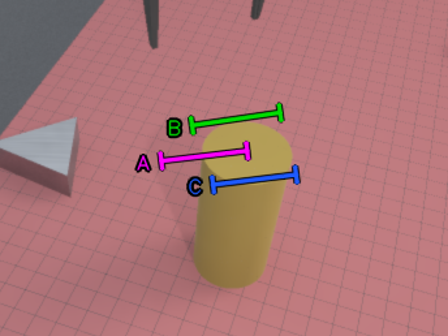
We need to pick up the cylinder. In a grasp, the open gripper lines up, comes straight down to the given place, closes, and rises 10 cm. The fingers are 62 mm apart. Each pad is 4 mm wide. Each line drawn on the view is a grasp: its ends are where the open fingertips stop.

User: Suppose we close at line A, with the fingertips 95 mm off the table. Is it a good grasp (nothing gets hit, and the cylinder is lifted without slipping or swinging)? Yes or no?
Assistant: No
